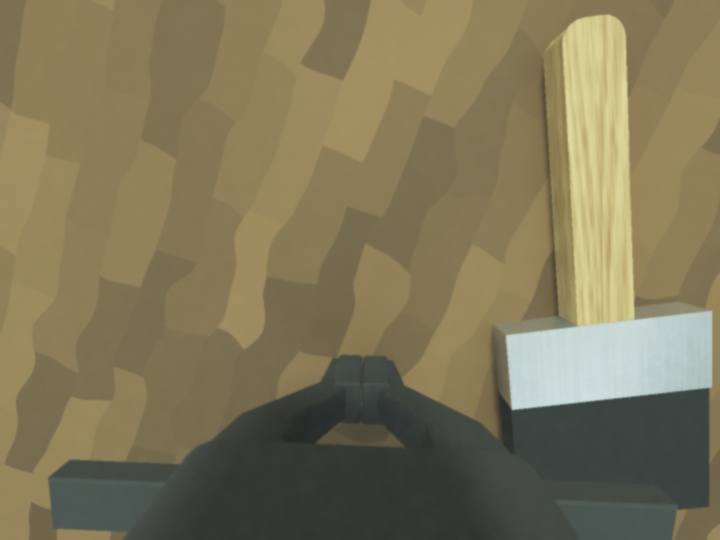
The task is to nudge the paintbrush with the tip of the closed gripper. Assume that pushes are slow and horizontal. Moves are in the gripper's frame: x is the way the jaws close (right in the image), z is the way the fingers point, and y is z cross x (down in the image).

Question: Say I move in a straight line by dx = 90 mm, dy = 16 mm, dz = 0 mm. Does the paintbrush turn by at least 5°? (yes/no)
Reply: yes
